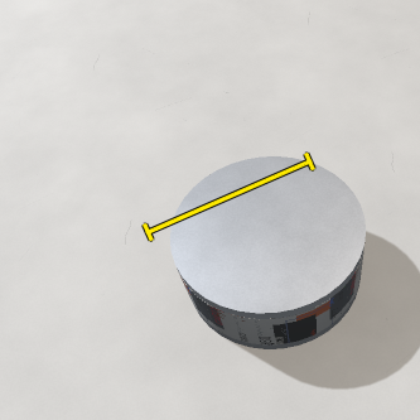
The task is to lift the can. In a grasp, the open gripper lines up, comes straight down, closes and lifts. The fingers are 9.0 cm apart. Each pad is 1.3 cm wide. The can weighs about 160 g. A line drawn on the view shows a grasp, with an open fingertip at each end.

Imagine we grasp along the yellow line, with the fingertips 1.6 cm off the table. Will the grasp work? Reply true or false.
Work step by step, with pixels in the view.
Open fingertips: [148, 232] and [309, 161]
Way in: clear.
The fingers overlap it by 1.9 cm from their tips.
They meet a corner or a slope.
That's too steep for friction to hold.
Answer: false
